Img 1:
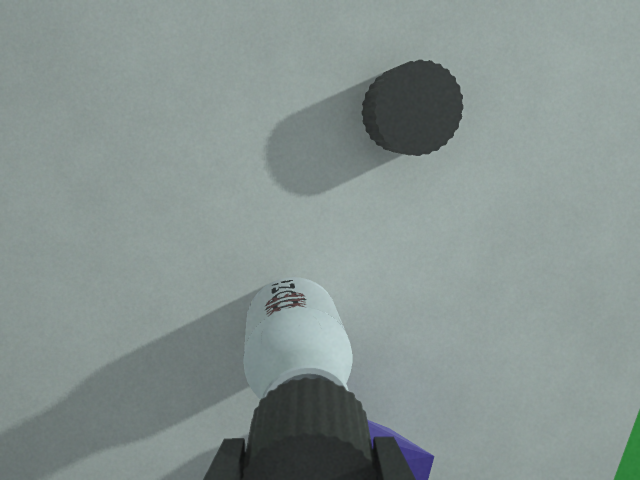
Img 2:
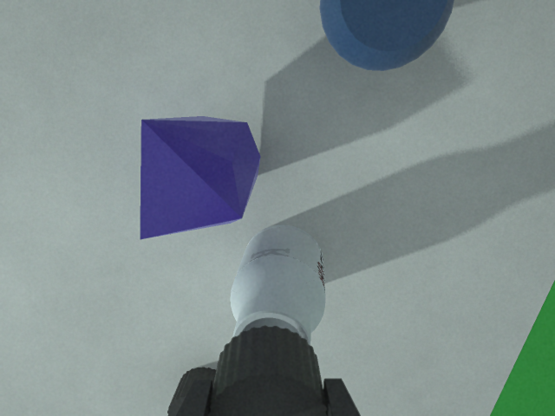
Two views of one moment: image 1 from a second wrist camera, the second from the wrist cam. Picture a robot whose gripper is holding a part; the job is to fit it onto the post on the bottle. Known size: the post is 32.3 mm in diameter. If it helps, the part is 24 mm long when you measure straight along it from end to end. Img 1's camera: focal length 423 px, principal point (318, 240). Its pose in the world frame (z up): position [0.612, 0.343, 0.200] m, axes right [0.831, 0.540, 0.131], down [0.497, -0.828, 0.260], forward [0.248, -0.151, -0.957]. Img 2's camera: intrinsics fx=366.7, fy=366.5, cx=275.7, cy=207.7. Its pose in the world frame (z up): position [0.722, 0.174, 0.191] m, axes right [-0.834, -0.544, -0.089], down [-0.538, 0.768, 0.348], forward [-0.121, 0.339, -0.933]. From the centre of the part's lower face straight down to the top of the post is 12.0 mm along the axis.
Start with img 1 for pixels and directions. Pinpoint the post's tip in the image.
(306, 406)
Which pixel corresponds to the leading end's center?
(309, 427)
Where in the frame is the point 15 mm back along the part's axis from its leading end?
(309, 464)
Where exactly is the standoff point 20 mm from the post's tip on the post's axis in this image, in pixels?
(312, 447)
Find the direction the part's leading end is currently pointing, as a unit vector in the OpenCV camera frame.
[-0.02, -0.31, 0.95]
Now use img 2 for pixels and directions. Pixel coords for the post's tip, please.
(271, 344)
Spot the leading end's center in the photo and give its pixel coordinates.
(268, 368)
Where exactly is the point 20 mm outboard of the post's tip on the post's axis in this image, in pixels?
(265, 383)
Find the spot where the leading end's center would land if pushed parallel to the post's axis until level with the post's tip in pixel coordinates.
(271, 346)
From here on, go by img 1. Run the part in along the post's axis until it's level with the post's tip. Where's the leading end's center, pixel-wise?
(305, 404)
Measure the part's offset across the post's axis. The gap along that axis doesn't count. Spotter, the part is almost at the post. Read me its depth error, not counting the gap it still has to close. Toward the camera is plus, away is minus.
+1 mm
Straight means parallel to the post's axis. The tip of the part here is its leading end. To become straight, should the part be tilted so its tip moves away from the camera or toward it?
It should be tilted so its tip moves away from the camera.
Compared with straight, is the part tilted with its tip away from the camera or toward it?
It's tilted with its tip toward the camera.
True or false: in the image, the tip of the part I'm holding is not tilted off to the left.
True
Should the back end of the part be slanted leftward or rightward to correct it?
It should be slanted rightward.
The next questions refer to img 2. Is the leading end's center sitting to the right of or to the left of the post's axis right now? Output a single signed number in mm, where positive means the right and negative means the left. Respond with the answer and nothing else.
0
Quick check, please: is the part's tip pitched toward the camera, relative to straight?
No
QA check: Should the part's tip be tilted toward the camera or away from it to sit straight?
The tip should be tilted 3.4° toward the camera.
